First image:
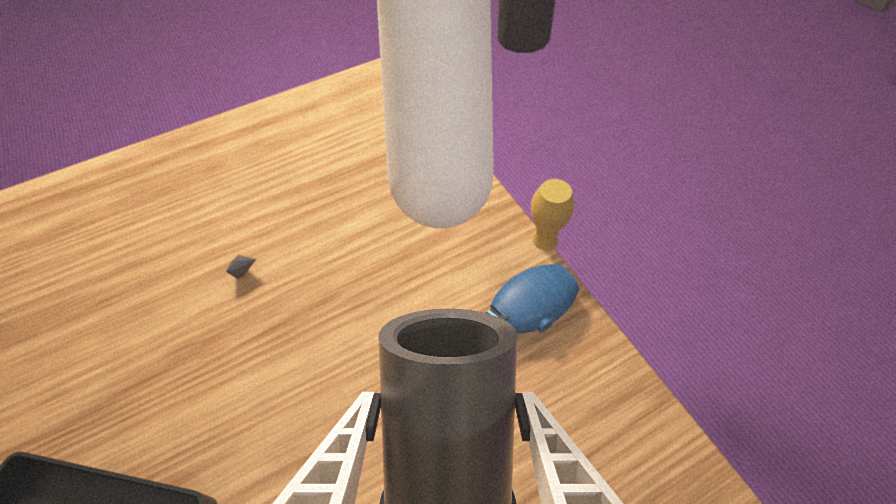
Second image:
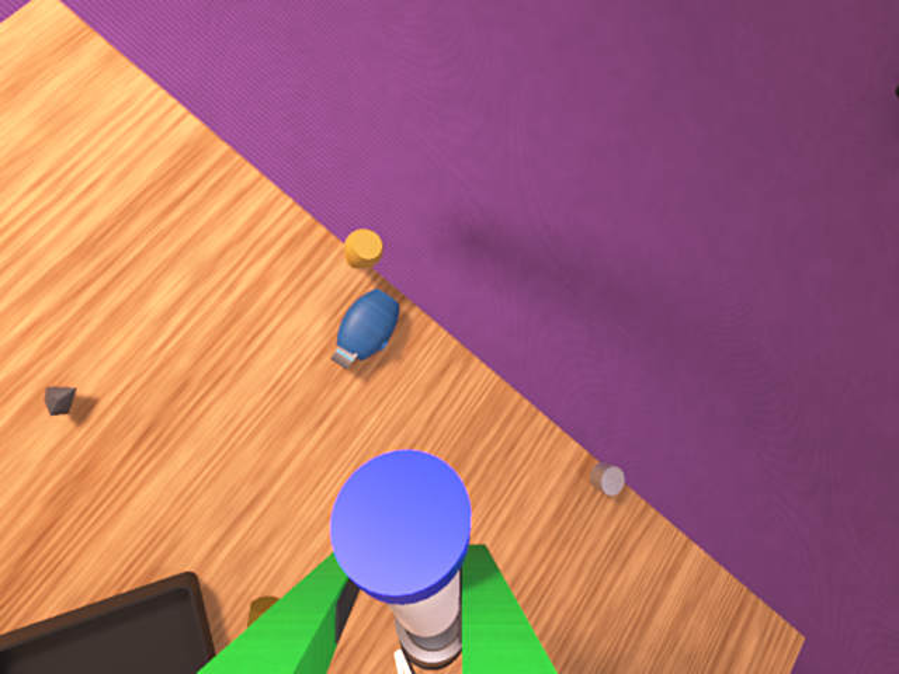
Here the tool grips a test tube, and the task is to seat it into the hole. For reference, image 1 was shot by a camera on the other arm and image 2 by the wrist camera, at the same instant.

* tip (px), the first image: [442, 226]
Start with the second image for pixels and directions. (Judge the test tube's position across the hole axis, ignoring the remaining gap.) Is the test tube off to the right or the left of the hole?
It's off to the left.
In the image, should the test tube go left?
No
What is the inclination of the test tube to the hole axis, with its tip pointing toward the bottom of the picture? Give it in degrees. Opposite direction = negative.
1.0
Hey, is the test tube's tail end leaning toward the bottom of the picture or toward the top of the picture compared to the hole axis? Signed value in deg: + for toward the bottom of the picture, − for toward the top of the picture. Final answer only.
-1.0
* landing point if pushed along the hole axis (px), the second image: [429, 611]
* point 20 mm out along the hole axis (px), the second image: [434, 607]
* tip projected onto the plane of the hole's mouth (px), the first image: [443, 330]
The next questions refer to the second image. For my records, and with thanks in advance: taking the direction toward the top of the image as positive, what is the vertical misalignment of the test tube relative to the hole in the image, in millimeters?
+1 mm
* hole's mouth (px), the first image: [447, 332]
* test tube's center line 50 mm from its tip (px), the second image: [421, 577]
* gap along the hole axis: 29 mm
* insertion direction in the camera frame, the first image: [0.00, 0.97, 0.24]
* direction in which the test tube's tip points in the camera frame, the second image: [0.00, 0.65, 0.76]
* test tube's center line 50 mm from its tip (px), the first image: [434, 22]
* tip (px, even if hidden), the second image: [429, 602]
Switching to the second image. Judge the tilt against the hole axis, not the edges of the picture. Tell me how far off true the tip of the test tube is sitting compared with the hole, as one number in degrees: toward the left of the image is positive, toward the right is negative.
-3.1°
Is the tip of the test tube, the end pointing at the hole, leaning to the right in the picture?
Yes
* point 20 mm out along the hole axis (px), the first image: [447, 261]
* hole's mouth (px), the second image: [433, 613]
